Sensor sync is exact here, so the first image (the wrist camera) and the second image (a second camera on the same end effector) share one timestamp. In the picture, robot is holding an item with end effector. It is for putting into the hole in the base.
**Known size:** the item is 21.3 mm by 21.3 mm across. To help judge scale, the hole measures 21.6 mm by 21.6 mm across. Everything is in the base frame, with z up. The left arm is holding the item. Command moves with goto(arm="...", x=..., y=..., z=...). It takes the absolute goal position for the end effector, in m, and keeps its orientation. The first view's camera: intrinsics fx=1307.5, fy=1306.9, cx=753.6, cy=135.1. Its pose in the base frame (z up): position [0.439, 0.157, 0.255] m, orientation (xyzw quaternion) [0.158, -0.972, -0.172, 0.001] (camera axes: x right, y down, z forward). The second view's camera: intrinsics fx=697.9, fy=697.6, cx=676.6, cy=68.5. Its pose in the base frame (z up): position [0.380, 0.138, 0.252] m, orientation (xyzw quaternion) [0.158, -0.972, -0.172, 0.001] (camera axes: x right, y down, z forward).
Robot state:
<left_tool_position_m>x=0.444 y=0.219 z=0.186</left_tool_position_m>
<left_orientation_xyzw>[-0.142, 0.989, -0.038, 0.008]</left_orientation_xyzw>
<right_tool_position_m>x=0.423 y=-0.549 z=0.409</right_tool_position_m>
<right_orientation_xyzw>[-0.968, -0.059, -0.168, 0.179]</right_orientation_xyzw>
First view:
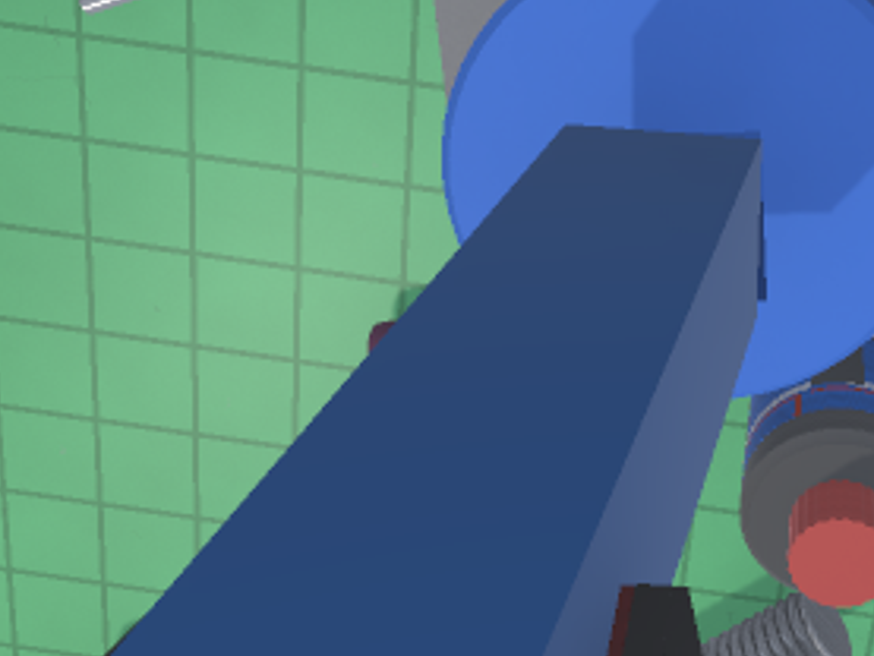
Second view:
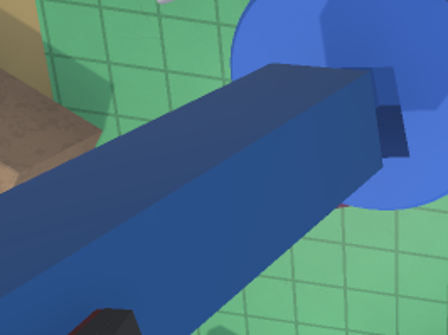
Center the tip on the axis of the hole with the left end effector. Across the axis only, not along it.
goto(arm="left", x=0.443, y=0.223, z=0.186)
